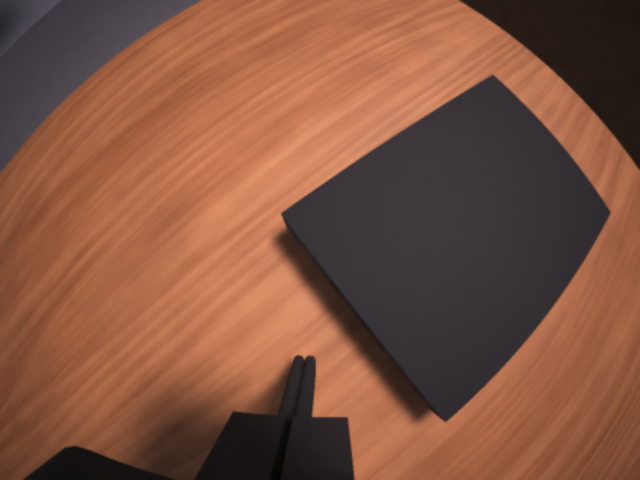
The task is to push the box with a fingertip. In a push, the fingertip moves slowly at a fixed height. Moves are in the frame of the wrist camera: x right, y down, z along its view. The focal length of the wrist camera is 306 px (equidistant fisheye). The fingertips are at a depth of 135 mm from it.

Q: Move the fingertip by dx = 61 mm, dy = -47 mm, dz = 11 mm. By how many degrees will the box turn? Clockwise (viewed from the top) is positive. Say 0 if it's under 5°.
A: 0
